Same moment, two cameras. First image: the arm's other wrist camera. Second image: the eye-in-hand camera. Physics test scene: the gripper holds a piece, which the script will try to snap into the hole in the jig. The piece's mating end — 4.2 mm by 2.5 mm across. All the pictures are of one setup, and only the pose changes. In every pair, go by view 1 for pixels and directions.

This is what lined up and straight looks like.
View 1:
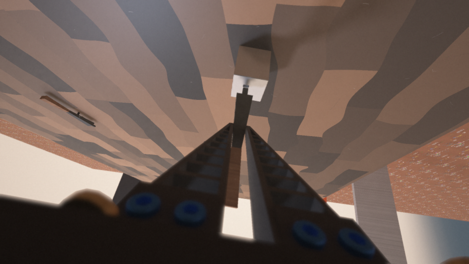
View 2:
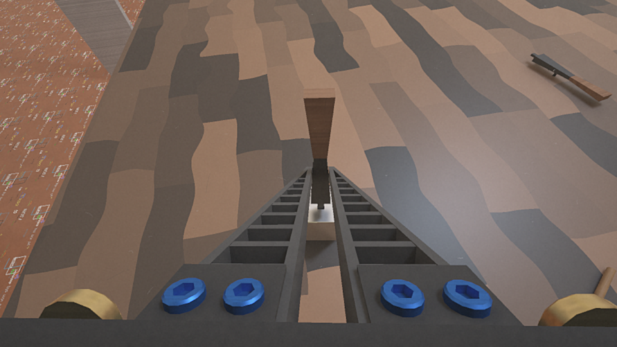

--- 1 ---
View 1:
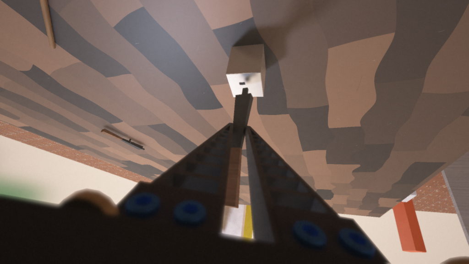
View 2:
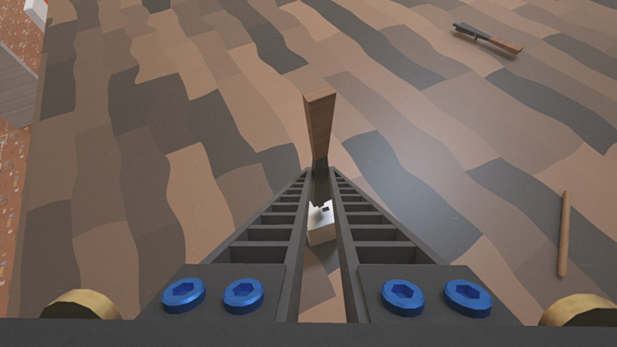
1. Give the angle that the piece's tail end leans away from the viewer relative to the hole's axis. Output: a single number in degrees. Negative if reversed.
+1
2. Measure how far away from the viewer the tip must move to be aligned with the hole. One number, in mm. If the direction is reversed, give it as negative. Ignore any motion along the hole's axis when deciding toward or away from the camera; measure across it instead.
-1
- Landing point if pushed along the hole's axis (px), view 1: (246, 84)
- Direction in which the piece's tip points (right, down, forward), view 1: [0.16, -0.88, 0.44]

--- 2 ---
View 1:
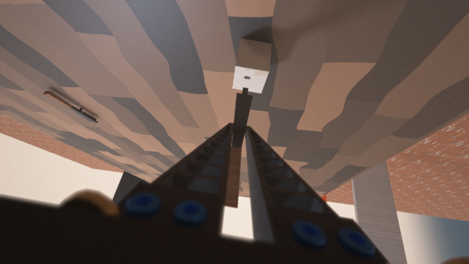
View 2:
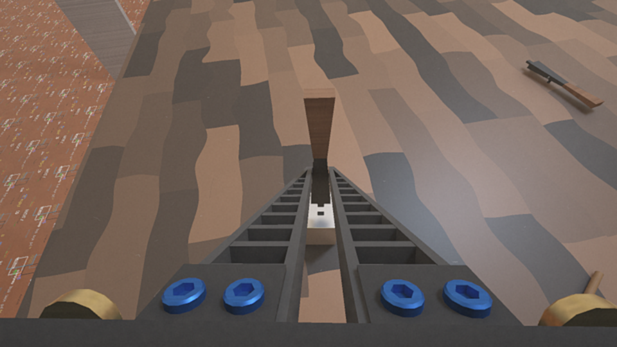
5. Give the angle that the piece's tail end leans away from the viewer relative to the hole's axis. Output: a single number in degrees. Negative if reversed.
0
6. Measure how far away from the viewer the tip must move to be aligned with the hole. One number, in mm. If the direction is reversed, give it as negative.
0
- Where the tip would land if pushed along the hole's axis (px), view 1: (247, 77)
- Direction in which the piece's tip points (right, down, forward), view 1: [0.16, -0.88, 0.44]

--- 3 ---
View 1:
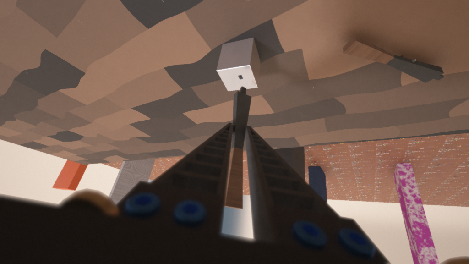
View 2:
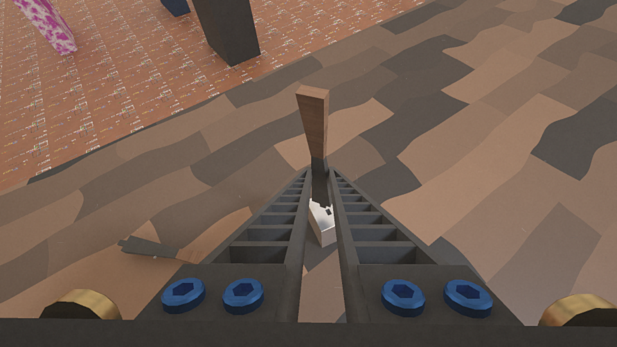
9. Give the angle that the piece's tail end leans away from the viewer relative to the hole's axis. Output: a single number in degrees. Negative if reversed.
+1
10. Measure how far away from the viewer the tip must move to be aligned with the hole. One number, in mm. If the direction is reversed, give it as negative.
+1
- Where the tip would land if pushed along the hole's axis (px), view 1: (245, 76)
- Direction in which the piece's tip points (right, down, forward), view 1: [0.11, -0.90, 0.43]

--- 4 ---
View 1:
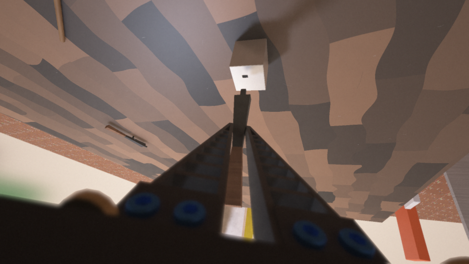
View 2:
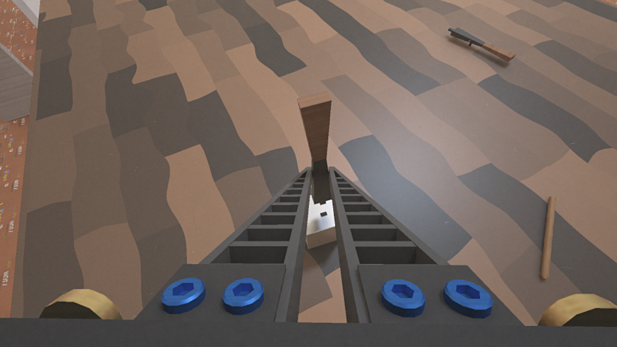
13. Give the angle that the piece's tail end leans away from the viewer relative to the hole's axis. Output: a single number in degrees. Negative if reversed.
-1
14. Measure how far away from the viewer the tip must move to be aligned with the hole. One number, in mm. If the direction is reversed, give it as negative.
-3
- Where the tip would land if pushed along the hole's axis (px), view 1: (245, 78)
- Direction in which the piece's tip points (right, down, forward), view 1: [0.11, -0.86, 0.50]
